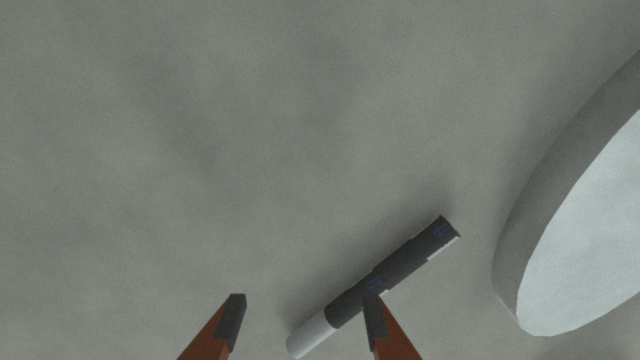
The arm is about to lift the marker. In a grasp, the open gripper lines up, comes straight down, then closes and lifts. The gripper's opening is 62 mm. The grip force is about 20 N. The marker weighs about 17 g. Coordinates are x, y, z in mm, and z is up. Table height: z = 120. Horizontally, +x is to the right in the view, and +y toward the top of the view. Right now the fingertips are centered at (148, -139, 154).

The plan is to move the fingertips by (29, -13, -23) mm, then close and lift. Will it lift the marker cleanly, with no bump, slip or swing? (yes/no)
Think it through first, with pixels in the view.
Open fingertips: (304, 287) and (401, 286)
Their height above the table: 11 mm
Way in: clear.
The fingers overlap it by 5 mm from their tips.
They meet a corner or a slope.
That's too steep for friction to hold.
Answer: no

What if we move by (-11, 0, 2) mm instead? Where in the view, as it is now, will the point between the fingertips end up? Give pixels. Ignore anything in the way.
(283, 302)
